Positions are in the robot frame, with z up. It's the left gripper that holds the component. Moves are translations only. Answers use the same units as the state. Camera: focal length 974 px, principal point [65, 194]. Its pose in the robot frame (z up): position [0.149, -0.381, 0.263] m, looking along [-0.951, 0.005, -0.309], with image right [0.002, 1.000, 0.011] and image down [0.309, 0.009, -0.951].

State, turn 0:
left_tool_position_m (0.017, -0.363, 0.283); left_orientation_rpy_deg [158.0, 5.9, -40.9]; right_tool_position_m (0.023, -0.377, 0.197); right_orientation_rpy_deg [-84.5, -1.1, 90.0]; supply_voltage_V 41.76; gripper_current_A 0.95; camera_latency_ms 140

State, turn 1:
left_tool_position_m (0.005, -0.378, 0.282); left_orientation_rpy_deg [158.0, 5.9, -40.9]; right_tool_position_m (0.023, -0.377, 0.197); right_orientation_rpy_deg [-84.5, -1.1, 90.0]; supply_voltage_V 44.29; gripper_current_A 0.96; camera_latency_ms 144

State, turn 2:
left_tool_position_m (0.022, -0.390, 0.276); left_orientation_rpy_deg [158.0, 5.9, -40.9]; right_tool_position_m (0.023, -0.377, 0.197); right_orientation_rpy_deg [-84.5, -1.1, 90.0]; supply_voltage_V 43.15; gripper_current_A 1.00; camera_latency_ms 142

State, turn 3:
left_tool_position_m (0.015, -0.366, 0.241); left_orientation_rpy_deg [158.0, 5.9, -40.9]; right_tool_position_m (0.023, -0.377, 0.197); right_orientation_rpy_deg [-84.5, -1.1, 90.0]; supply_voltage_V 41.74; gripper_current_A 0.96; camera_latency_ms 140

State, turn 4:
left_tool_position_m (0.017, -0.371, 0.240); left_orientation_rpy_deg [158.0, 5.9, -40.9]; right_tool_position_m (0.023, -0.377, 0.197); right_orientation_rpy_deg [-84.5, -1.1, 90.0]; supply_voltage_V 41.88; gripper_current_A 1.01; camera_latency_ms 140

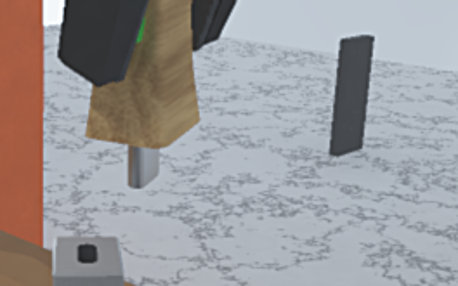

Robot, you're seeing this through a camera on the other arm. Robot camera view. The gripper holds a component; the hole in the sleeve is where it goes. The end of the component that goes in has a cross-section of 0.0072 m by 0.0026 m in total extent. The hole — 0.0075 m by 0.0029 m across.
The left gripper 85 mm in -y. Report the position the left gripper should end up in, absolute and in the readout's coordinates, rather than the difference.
(0.017, -0.456, 0.240)
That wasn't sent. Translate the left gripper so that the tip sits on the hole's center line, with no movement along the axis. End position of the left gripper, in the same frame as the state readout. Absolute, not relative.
(0.025, -0.379, 0.240)
